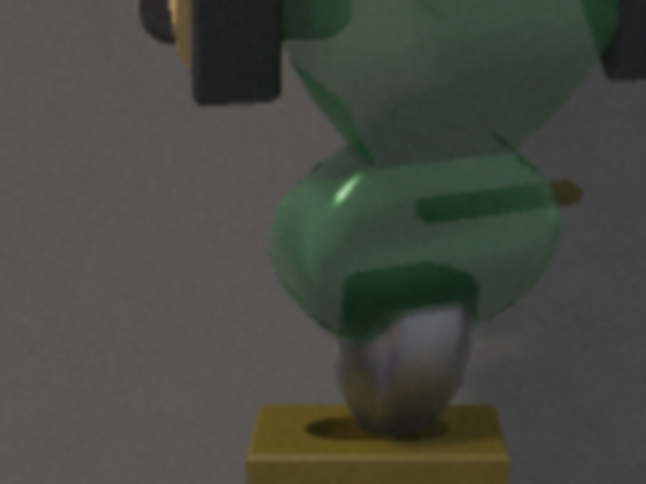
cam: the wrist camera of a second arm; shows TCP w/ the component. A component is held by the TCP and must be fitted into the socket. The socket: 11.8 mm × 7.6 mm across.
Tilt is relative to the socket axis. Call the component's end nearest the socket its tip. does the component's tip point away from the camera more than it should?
yes

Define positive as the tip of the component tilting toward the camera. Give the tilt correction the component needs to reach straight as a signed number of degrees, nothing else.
16

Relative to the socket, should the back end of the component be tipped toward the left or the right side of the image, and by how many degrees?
Toward the left side, 6 degrees

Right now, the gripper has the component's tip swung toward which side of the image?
Left

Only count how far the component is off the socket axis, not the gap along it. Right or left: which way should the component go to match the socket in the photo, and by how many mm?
Left, 1.4 mm

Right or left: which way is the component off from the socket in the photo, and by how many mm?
Right, 1.4 mm

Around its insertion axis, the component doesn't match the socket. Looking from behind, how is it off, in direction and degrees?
Counter-clockwise by 30°
